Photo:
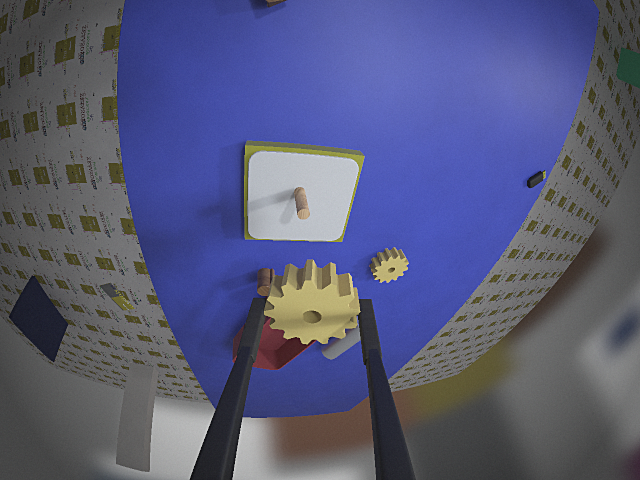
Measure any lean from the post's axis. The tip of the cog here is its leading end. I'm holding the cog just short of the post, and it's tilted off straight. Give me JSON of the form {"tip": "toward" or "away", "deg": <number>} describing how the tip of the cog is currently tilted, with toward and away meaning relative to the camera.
{"tip": "away", "deg": 9.6}
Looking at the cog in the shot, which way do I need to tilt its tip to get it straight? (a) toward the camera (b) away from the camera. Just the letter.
a
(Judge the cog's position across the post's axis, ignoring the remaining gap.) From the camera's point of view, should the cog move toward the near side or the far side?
Toward the near side.
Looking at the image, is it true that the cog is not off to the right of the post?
Yes
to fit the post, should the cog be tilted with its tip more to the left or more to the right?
left
